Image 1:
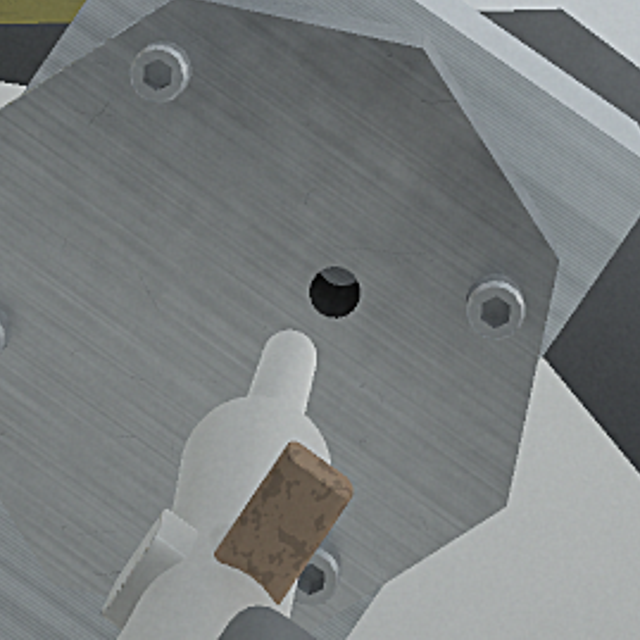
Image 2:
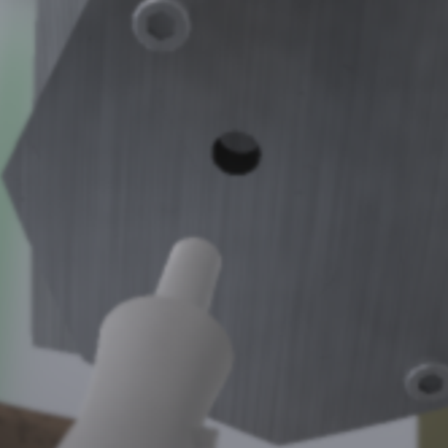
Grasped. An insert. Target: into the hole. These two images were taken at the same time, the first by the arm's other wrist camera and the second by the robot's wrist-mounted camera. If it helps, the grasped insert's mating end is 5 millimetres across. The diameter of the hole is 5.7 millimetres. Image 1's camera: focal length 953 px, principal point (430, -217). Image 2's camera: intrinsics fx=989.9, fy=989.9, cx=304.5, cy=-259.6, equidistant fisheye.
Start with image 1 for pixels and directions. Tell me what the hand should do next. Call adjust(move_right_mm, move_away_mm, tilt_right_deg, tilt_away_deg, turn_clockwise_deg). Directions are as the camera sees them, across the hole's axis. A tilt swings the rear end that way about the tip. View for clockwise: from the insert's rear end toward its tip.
adjust(2.8, 3.3, 0, 3, 0)
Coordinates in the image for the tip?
(289, 356)
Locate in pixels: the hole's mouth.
(334, 292)
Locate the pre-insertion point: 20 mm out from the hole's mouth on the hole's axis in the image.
(308, 409)
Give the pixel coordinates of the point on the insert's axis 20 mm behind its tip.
(245, 510)
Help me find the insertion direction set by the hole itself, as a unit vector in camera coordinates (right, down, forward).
[0.02, 0.01, 1.00]
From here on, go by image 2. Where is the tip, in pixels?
(196, 258)
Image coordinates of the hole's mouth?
(236, 153)
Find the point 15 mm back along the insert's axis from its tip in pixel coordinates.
(168, 342)
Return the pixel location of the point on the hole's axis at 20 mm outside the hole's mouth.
(219, 234)
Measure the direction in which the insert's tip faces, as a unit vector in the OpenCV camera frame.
[0.06, -0.01, 1.00]
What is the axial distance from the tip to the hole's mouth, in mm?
18.7 mm
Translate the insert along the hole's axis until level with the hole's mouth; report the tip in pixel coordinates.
(215, 181)
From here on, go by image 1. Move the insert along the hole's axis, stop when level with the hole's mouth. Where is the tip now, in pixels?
(317, 257)
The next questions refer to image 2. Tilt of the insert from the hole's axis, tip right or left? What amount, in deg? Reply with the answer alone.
Right, 2°
